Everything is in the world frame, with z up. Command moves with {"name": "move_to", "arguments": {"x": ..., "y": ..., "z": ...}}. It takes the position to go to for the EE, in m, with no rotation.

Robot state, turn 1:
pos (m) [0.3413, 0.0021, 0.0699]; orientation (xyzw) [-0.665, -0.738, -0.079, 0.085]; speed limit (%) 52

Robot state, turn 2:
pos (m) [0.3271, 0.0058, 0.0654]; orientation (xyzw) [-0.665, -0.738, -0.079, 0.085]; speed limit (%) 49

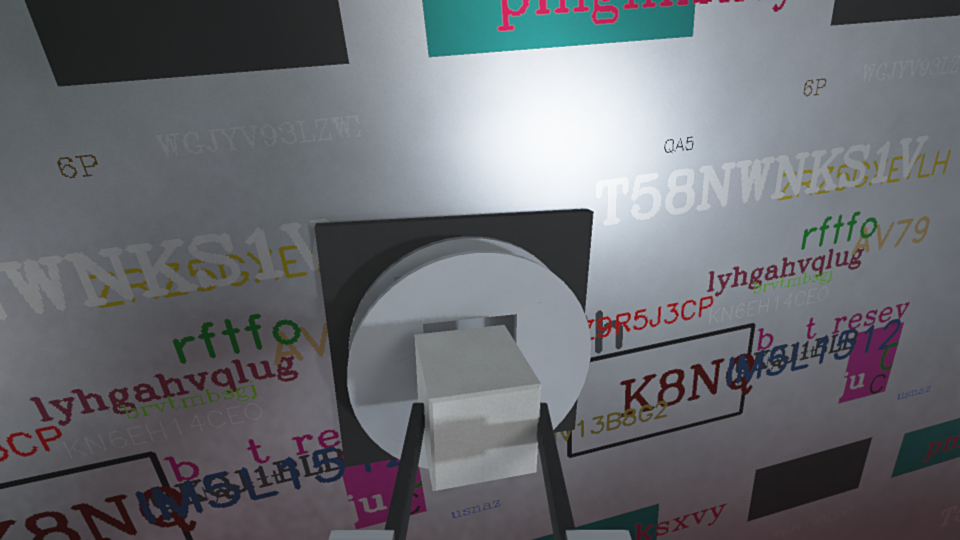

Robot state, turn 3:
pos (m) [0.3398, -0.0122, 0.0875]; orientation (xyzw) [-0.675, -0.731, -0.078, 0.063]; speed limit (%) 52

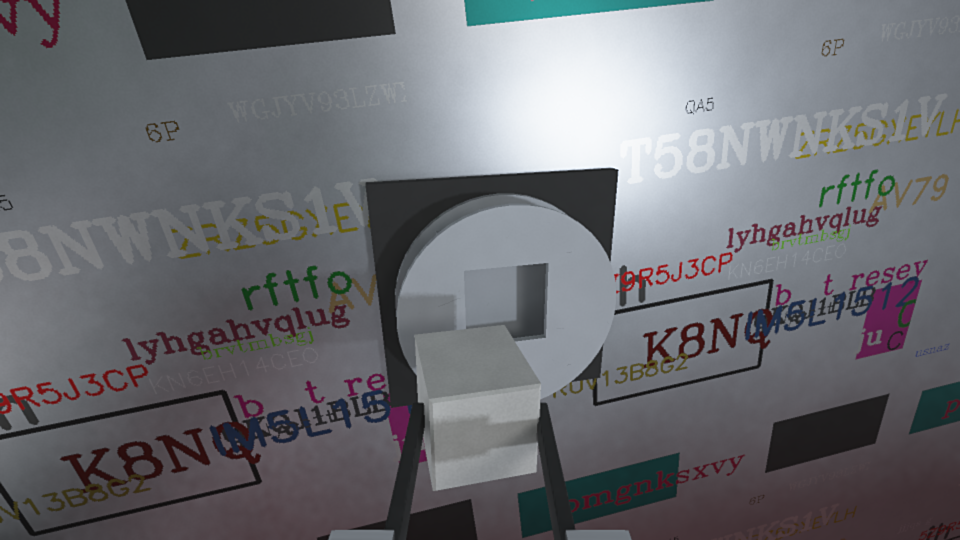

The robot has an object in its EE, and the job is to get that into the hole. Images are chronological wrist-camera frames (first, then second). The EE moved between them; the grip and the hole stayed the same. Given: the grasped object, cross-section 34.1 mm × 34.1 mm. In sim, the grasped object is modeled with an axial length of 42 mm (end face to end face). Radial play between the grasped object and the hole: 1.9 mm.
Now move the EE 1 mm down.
{"name": "move_to", "arguments": {"x": 0.3398, "y": -0.0122, "z": 0.0865}}
